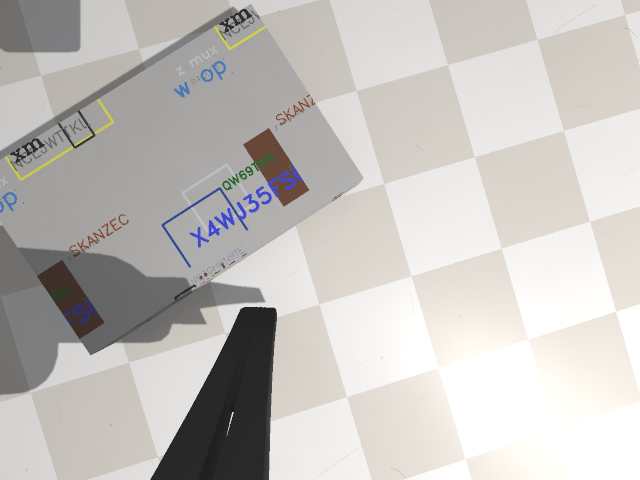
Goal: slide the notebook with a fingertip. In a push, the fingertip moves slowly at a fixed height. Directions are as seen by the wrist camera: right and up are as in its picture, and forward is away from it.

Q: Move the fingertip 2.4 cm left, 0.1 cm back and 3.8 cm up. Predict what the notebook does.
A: It slides along with almost no turn.

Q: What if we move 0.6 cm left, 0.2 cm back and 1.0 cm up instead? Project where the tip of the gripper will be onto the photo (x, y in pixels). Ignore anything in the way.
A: (246, 288)

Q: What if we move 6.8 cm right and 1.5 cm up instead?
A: (408, 276)
